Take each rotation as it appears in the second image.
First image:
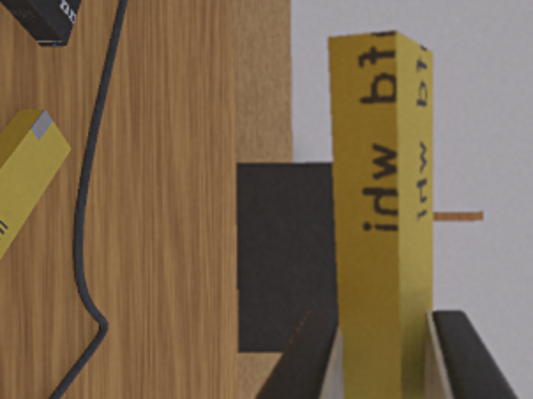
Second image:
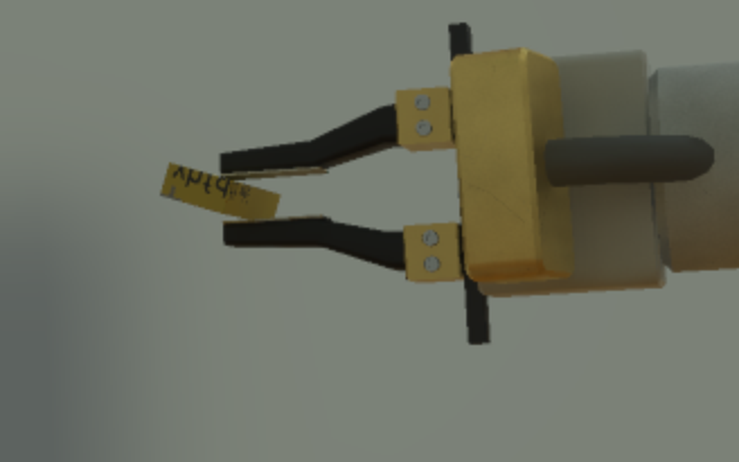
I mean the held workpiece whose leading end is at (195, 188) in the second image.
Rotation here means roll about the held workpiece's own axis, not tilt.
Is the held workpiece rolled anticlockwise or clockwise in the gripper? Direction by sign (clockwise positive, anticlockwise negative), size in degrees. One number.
+20
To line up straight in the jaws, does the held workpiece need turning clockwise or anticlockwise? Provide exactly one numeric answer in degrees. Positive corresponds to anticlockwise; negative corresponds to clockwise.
+20
